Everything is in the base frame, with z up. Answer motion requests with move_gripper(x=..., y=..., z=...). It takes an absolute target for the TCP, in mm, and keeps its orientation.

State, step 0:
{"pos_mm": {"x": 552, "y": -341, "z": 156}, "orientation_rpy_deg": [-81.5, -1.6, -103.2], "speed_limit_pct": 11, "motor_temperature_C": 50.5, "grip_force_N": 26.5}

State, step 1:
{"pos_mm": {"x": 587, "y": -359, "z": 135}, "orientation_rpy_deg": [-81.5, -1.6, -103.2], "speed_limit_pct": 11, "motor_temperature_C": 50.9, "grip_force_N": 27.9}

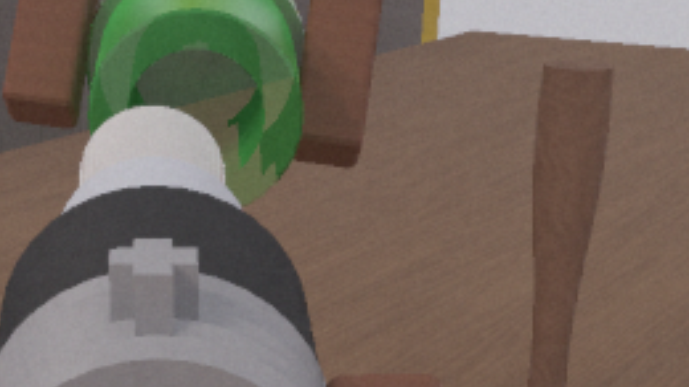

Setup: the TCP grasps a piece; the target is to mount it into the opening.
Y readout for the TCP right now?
-359 mm

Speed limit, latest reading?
11%

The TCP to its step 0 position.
move_gripper(x=552, y=-341, z=156)

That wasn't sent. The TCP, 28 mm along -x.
move_gripper(x=559, y=-359, z=135)
